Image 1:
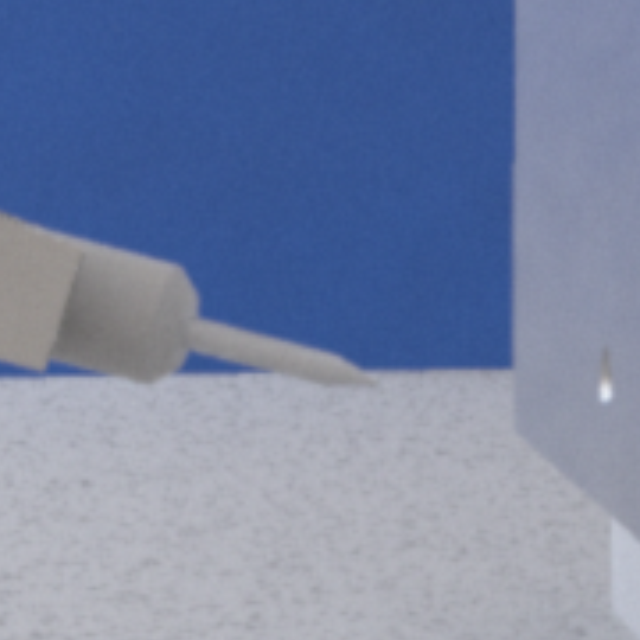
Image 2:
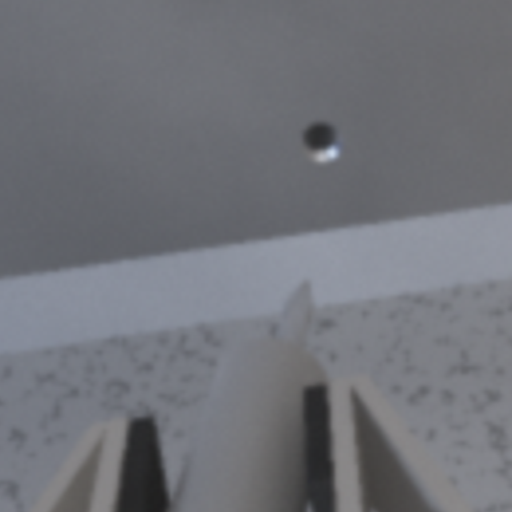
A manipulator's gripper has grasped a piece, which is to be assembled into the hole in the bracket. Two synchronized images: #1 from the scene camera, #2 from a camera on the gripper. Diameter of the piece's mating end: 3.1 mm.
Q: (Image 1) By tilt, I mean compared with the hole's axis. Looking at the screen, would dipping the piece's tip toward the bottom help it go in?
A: No

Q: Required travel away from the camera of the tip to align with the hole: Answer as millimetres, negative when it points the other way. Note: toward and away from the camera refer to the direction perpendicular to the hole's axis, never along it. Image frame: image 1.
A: -3.6

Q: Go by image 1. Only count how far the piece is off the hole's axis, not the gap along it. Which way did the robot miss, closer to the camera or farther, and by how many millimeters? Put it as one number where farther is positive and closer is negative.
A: +3.6 mm

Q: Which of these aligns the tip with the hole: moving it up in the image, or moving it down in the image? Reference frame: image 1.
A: up

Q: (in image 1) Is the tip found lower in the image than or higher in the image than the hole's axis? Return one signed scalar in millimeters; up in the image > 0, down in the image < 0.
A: -0.8

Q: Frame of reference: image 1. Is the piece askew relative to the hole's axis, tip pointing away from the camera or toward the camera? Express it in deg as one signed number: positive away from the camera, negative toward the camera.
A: -10.9

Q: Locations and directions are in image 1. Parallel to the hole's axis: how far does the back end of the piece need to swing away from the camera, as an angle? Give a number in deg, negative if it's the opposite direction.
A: -10.9
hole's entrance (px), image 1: (606, 376)
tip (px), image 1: (379, 383)
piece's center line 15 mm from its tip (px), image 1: (222, 341)
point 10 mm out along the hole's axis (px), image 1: (501, 375)
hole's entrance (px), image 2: (320, 141)
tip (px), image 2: (306, 281)
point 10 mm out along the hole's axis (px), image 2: (328, 198)
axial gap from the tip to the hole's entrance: 21.1 mm
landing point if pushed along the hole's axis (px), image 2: (292, 153)
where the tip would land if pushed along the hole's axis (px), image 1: (599, 384)

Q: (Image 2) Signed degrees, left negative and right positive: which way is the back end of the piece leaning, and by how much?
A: -12.3°

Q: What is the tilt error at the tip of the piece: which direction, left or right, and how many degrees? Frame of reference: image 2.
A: Right, 12.3°
